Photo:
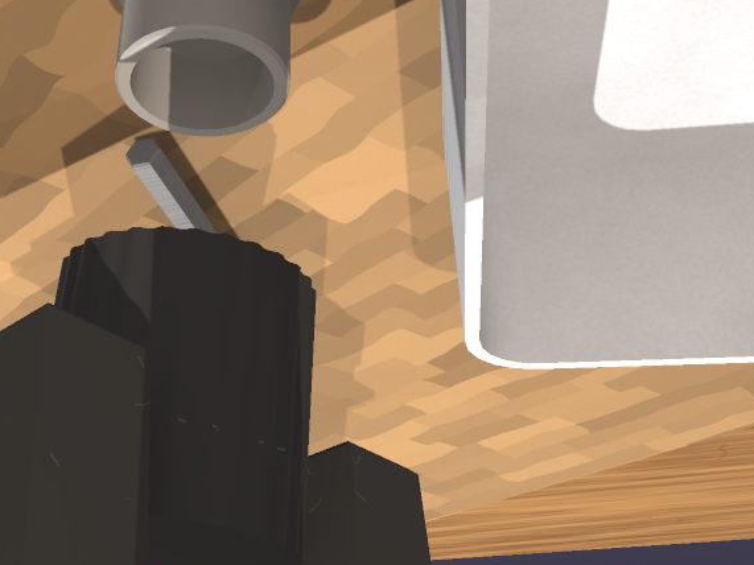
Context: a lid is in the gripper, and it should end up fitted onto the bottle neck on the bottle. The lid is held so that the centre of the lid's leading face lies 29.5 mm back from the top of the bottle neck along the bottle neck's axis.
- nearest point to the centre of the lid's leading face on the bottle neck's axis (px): [189, 286]
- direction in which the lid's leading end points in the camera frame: [0.11, -0.84, 0.54]
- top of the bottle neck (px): [202, 86]
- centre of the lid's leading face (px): [187, 287]
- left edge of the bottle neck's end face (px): [118, 81]
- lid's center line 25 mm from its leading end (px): [160, 509]
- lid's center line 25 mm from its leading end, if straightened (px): [174, 506]
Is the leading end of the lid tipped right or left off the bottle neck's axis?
right
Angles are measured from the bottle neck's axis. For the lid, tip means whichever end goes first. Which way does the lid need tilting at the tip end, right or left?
Left
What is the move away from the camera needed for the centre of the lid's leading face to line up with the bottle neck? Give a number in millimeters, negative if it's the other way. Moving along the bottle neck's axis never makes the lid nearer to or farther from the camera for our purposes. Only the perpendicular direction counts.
0
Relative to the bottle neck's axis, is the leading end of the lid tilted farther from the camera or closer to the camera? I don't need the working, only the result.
closer
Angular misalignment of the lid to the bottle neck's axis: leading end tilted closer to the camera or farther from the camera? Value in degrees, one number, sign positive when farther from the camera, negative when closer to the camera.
-4
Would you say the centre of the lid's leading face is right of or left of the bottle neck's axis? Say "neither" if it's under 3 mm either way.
neither
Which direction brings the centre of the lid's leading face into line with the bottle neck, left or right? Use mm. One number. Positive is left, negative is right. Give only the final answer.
0
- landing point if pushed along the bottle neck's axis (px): [200, 87]
